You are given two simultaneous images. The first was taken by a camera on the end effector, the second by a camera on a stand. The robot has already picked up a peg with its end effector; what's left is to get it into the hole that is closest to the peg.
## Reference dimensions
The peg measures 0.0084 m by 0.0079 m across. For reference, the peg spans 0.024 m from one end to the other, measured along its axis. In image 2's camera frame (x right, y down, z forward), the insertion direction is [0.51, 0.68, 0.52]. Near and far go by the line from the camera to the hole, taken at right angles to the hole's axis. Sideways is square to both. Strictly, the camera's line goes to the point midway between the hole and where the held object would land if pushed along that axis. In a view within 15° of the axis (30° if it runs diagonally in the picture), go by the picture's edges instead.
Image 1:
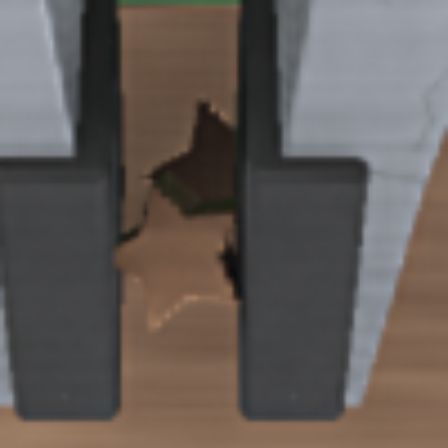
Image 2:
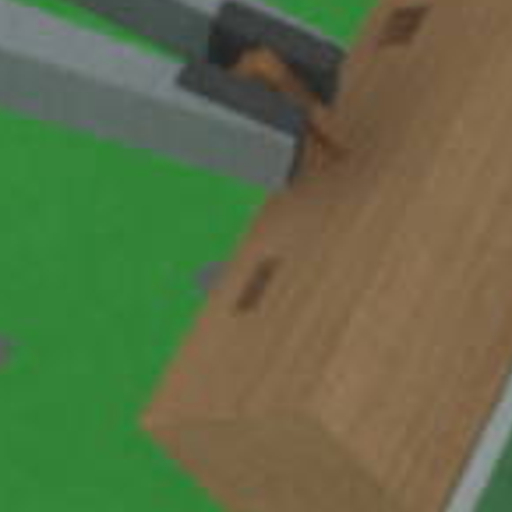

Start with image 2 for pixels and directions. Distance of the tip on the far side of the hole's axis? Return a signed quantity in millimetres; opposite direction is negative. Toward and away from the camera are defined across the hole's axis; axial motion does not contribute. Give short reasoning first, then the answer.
Tip at (333, 151), hole at (331, 151)
Gap along the axis ≈ 2.2 mm
Pushed straight in, it lands at (340, 160)
Its miss has a component of 12.5 px to the near side
Scale that way ≈ 2.79 px/mm
Offset = 12.5 / 2.79 = 4.5 mm
Answer: -4.5

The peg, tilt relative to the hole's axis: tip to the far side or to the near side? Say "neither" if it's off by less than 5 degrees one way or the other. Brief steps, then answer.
Tip at (333, 151)
20 mm back along its center line: (261, 79)
If it were straight, that would be at (263, 75)
The difference has a component of 1.3 px to the near side
At about 2.7 px/mm, that's 1.3 / 2.7 = 0.5 mm
Its rear end leans asin(0.5 / 20) = 1° that way, so its tip points to the far side
Answer: neither

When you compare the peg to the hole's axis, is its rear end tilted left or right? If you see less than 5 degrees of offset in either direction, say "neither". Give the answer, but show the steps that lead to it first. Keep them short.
Tip at (333, 151)
20 mm back along its center line: (261, 79)
If it were straight, that would be at (263, 75)
The difference has a component of 3.5 px left
At about 5.98 px/mm, that's 3.5 / 5.98 = 0.6 mm
Its rear end leans asin(0.6 / 20) = 2° that way, so its tip points right
Answer: neither
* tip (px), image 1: (189, 233)
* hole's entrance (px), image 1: (224, 176)
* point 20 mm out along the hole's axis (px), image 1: (232, 184)
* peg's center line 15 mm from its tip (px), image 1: (181, 247)
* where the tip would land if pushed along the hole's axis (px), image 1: (189, 232)

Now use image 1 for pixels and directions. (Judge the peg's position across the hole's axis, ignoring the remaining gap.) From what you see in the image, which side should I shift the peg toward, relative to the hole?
The right

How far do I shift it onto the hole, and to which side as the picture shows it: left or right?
2.4 mm to the right
